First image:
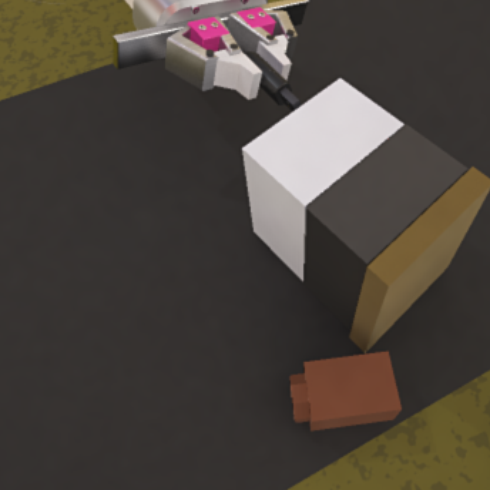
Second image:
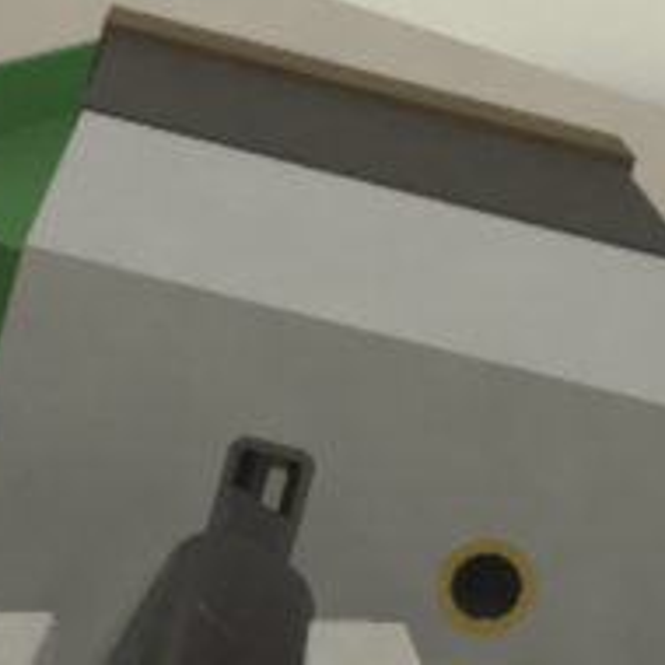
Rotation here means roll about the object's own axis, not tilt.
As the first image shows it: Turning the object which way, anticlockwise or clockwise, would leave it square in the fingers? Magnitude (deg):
Clockwise, 31°
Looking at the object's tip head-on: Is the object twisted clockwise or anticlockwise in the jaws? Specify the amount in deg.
Anticlockwise, 31°
